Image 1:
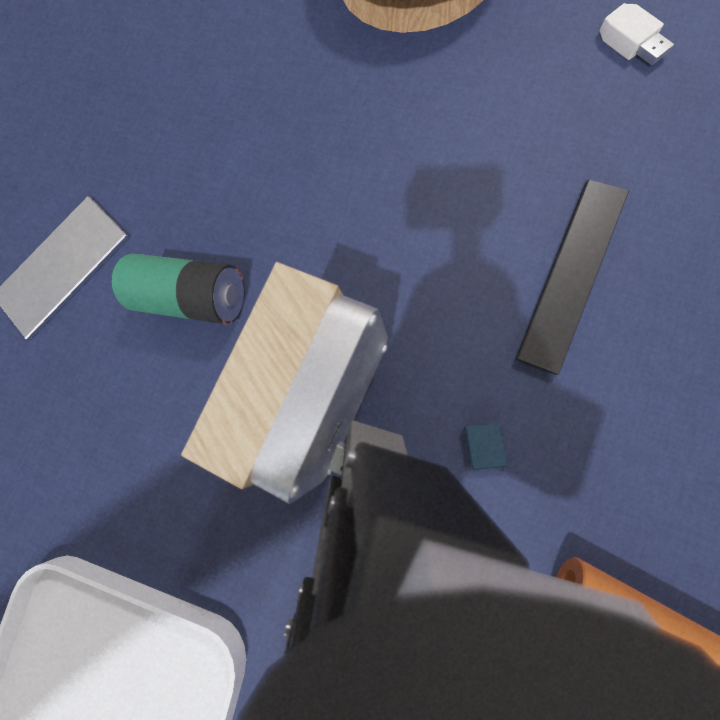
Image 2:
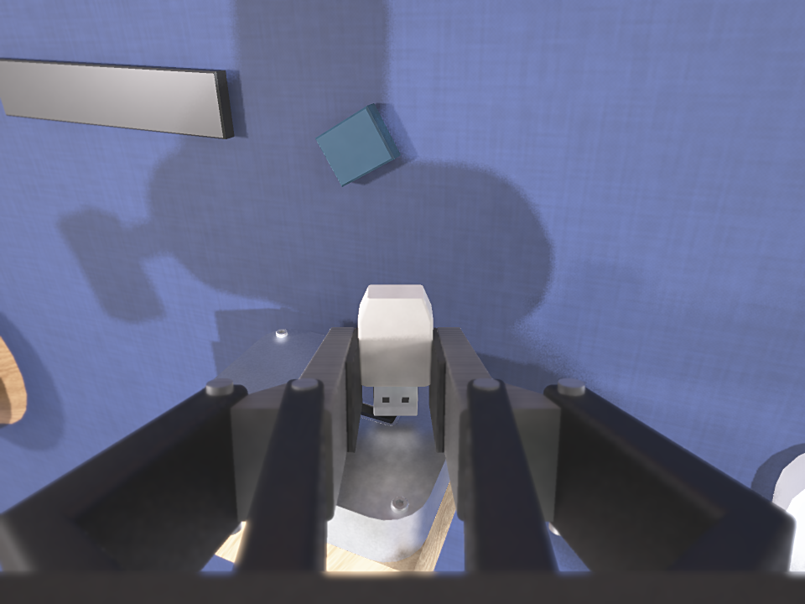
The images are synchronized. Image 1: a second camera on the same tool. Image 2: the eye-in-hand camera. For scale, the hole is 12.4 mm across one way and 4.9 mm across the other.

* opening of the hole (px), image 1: (333, 437)
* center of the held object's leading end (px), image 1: (334, 455)
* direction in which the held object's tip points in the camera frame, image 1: [-0.90, -0.37, 0.21]
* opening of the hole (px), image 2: (375, 412)
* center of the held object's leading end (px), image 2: (395, 410)
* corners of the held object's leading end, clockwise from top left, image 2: (374, 405), (416, 405), (417, 416), (373, 416)
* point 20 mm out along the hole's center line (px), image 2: (375, 355)
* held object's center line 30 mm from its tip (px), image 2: (395, 318)
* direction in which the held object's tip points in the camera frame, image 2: [0.00, 0.88, 0.48]
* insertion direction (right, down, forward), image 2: [-0.02, 0.88, 0.48]
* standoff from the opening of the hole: 3 mm
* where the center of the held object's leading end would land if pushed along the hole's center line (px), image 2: (395, 419)
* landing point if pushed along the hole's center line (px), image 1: (327, 451)
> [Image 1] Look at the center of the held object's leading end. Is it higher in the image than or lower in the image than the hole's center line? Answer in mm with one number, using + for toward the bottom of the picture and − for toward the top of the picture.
6
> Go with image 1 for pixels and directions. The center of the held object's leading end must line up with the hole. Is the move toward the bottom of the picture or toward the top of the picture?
up
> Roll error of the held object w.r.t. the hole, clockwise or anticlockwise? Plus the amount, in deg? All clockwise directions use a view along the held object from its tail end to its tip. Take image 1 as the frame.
anticlockwise, 22 degrees
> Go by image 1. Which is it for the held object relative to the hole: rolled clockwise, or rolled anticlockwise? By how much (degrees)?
anticlockwise, 22 degrees
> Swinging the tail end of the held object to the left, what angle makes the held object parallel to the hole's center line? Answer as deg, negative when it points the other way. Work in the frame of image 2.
-1
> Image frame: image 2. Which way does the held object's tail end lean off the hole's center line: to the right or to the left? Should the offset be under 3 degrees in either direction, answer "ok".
ok
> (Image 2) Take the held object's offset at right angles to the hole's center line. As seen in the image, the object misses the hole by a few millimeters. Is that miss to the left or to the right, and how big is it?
To the right, 6 mm
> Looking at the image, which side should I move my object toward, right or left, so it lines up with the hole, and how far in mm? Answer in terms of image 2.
Left, 6 mm
